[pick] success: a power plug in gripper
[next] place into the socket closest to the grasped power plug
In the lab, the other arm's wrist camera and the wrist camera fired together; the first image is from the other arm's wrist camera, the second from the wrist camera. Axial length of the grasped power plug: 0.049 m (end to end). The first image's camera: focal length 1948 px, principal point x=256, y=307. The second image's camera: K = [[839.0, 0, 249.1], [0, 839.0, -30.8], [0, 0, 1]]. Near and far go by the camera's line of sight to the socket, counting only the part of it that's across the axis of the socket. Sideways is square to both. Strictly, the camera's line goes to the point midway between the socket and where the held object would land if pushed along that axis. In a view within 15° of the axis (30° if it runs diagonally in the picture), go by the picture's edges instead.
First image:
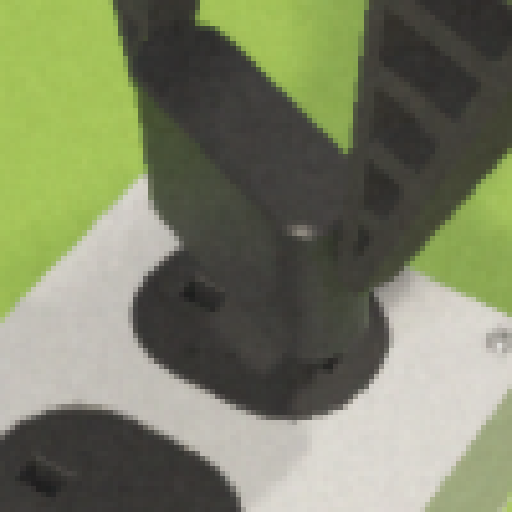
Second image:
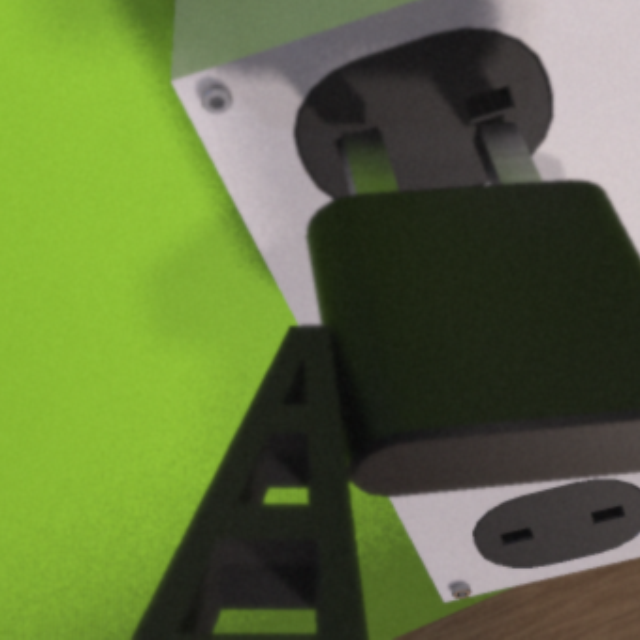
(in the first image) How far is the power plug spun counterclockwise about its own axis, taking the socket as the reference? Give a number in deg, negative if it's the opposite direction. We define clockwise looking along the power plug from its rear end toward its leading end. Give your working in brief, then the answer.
Across its leading end, its midline runs from x=250, y=322 to x=270, y=309
Matched to the socket, that would run from x=253, y=325 to x=267, y=307
So it's rolled about 21° clockwise
So: -21
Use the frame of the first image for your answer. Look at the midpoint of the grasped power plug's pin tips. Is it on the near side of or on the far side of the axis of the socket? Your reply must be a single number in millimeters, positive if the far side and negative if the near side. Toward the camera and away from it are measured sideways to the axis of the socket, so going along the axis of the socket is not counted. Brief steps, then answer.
The first image: leading end at x=260, y=316, socket at x=260, y=322
The second image: leading end at x=426, y=133, socket at x=423, y=125
Let g be the gap along the axis, d the offset away from the first image's camera, and s the offset to the right in the first image
s ≈ -0.1 mm
In the first image it looks 1.0 mm out along the axis: 0.64 g + 0.76 d = 1.0
In the second image it looks 1.5 mm out along the axis: 0.67 g - 0.64 d - 0.37 s = 1.5
Solving: g = 1.9 mm, d = -0.3 mm
So: -0.3
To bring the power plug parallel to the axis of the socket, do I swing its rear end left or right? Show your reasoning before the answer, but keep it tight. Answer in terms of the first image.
Leading end at x=260, y=316
30 mm back along its center line: x=253, y=204
If it were straight, that would be at x=267, y=186
The difference has a component of 13.8 px left
At about 6.72 px/mm, that's 13.8 / 6.72 = 2.1 mm
Its rear end leans asin(2.1 / 30) = 4° that way, so its leading end points right
So: Right
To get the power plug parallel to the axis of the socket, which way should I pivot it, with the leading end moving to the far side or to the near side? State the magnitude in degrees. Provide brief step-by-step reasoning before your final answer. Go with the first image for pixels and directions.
Leading end at x=260, y=316
30 mm back along its center line: x=253, y=204
If it were straight, that would be at x=267, y=186
The difference has a component of 17.2 px to the near side
At about 4.86 px/mm, that's 17.2 / 4.86 = 3.5 mm
Its rear end leans asin(3.5 / 30) = 7° that way, so its leading end points to the far side
So: Near side, 7°
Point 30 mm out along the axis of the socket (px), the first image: x=268, y=194
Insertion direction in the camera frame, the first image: [-0.04, 0.65, 0.76]
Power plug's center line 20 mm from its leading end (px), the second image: x=463, y=239
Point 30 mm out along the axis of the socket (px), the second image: x=475, y=272
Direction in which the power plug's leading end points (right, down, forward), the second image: [-0.09, -0.60, 0.80]
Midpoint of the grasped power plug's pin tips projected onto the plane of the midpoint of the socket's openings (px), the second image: x=424, y=126
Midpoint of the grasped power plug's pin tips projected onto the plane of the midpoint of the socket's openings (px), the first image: x=259, y=323
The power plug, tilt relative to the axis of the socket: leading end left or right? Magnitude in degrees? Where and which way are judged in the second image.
0°
